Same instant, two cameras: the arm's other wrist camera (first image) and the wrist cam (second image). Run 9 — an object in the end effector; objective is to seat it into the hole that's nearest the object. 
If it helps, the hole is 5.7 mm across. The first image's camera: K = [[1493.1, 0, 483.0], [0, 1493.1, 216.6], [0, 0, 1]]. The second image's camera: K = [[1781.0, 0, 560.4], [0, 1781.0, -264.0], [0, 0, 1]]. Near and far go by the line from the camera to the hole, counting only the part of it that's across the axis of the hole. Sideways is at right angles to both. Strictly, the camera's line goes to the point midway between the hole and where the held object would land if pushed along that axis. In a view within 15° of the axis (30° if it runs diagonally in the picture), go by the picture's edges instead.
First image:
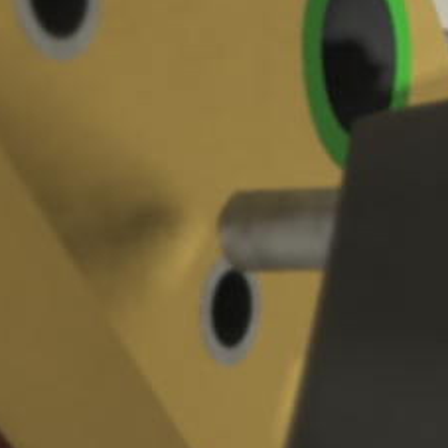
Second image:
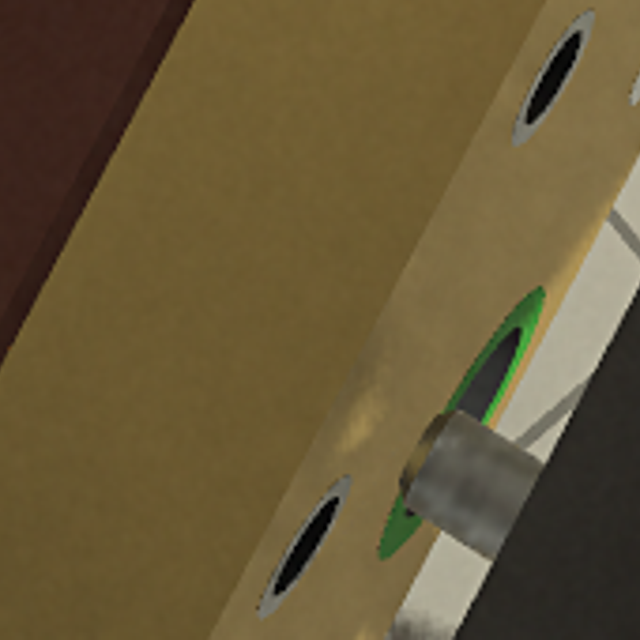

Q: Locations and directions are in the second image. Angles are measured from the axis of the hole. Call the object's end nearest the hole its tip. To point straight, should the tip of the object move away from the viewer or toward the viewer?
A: away
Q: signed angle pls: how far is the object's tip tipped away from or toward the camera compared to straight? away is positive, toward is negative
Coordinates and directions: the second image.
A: -4°
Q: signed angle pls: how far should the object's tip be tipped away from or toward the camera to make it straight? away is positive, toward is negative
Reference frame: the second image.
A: +4°
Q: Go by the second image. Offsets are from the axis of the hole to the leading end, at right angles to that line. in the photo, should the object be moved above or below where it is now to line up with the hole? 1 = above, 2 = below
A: 2
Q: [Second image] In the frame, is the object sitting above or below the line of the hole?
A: Above
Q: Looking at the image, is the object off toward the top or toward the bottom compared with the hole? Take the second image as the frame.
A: It's off toward the top of the image.
